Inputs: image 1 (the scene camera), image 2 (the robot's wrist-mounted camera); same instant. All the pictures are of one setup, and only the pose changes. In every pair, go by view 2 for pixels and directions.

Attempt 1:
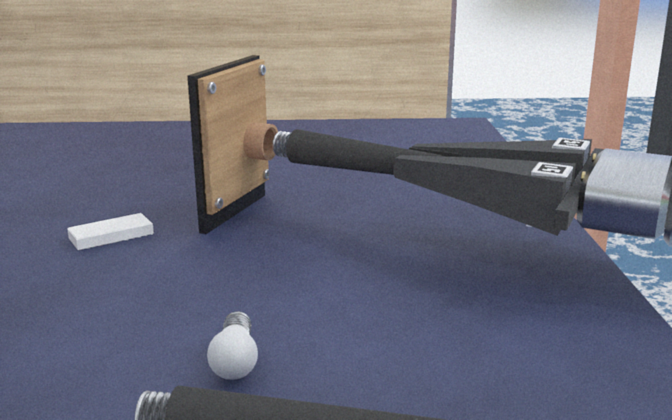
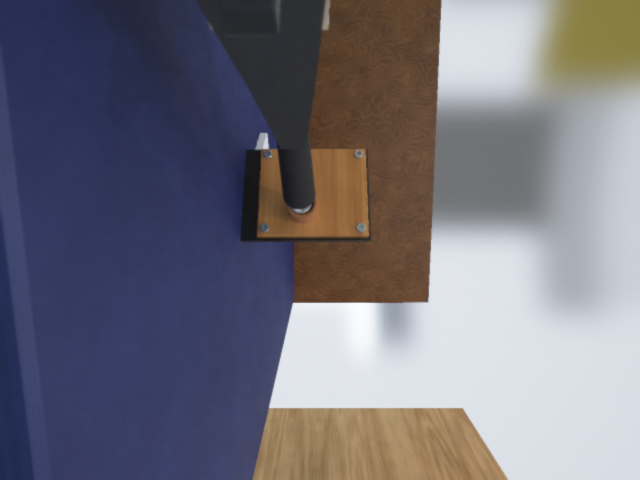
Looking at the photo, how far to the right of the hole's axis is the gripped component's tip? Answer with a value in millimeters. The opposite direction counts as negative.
-1.2
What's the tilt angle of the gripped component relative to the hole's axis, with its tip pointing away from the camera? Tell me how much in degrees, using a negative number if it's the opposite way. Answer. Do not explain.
-4.5
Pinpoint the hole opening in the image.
[301, 202]
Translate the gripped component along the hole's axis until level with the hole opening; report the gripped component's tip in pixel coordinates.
[300, 205]

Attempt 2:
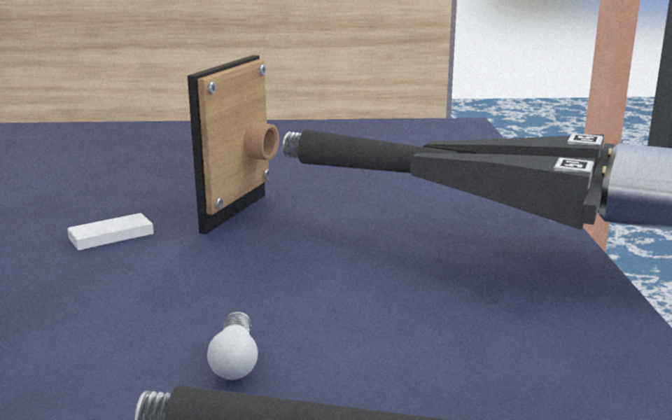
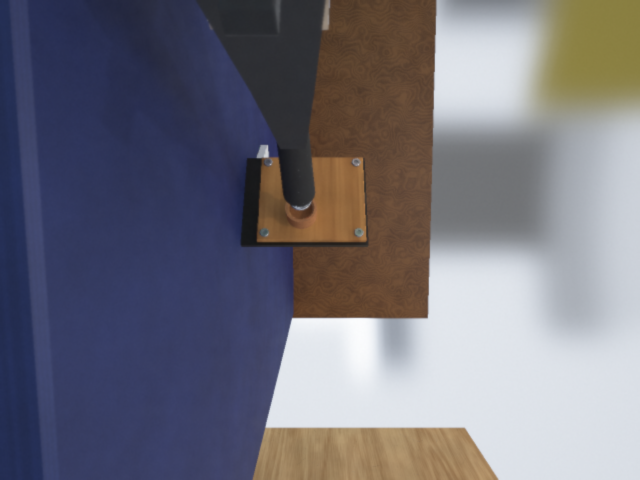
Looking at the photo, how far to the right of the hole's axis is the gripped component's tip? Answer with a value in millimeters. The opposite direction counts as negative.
0.0
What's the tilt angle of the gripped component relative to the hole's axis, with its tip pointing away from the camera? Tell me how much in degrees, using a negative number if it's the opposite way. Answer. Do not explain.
0.0
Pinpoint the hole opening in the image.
[300, 207]
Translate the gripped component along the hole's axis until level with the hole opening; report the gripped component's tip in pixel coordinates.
[300, 207]
